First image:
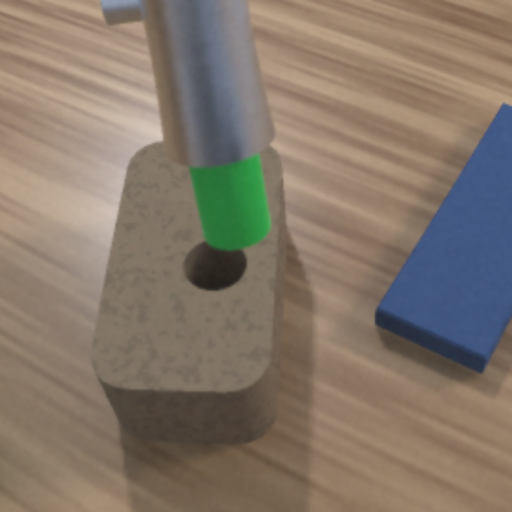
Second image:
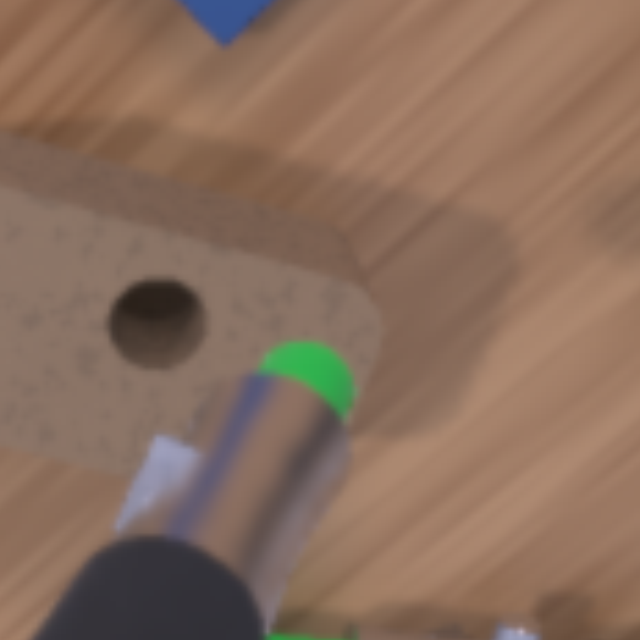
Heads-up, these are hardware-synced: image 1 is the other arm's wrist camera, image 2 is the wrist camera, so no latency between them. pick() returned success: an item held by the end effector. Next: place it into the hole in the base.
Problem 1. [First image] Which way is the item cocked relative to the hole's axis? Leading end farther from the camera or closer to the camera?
Closer
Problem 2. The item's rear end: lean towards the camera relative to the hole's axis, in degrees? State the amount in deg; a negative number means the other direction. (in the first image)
-20
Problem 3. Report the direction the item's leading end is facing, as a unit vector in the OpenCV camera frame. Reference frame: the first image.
[0.14, 0.85, 0.52]
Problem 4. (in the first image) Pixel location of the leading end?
(237, 231)
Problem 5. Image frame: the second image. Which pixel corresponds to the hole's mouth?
(157, 324)
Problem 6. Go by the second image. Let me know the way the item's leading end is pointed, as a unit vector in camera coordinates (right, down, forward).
[0.34, -0.42, 0.84]
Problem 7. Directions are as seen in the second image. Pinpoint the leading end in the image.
(306, 385)
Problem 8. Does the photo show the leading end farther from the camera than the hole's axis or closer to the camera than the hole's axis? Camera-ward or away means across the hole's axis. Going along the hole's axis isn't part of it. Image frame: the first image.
Closer
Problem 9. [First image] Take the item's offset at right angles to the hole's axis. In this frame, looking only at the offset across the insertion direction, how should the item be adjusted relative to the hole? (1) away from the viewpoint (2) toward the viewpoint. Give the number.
1
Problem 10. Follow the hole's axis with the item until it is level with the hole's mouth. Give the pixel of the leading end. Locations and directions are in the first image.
(251, 323)
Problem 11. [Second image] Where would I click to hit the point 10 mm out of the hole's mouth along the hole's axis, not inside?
(160, 351)
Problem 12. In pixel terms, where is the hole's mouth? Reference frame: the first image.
(215, 264)
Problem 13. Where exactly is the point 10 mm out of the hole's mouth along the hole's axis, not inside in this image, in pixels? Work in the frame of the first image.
(209, 237)
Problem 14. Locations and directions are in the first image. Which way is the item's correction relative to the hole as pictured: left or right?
Left
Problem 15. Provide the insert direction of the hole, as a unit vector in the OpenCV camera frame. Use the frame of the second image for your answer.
[0.00, -0.44, 0.90]
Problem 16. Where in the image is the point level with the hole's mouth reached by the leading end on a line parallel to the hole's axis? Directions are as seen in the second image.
(280, 294)
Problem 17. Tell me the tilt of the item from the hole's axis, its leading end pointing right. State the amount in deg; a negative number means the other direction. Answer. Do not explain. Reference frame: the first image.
2
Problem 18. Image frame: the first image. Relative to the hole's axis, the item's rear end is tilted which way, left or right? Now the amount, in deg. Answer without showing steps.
2° left
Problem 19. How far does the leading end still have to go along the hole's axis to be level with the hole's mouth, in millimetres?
31.9 mm
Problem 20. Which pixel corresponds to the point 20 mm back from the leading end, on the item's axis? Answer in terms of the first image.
(218, 135)
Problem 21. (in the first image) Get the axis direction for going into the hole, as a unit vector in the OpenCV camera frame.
[0.05, 0.63, 0.77]
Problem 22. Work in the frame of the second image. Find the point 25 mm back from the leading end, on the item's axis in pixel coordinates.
(257, 470)
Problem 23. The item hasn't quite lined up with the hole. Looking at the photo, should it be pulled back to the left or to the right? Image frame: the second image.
It should be pulled back to the left.
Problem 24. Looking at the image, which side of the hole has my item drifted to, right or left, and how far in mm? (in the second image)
Right, 17.9 mm
